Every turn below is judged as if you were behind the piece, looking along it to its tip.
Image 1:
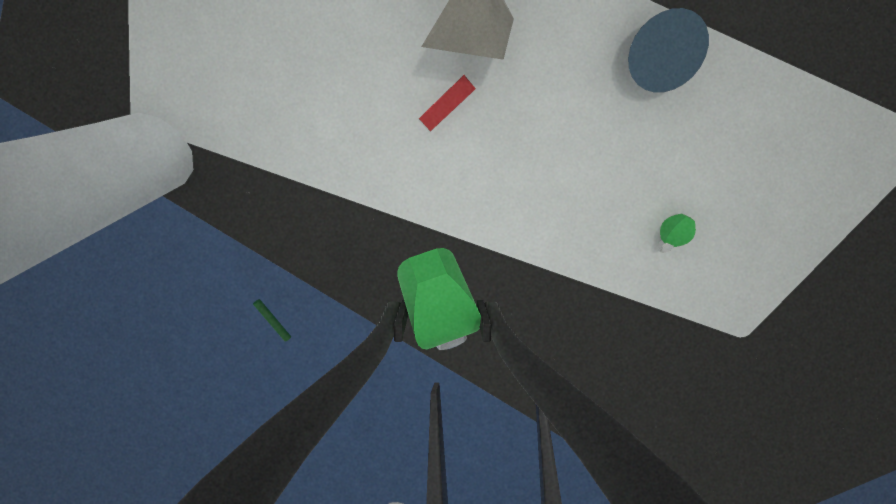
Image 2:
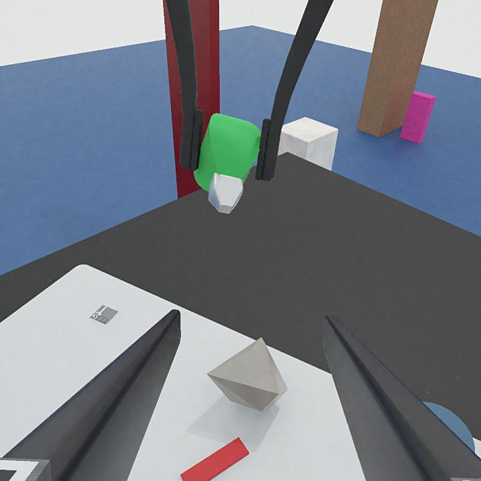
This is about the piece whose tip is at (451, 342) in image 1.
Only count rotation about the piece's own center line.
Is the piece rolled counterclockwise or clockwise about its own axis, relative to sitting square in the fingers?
counterclockwise
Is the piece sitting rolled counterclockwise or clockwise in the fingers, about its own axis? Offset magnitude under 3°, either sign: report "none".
counterclockwise
